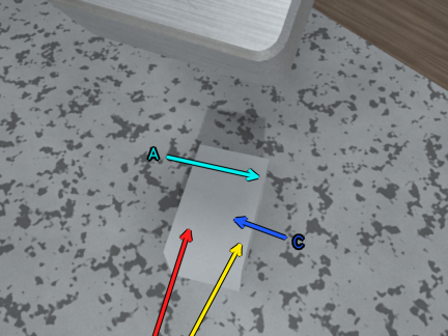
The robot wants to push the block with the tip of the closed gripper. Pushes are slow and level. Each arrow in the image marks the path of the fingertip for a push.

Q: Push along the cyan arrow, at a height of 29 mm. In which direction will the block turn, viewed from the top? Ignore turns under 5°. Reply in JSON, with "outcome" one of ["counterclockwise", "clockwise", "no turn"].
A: {"outcome": "clockwise"}
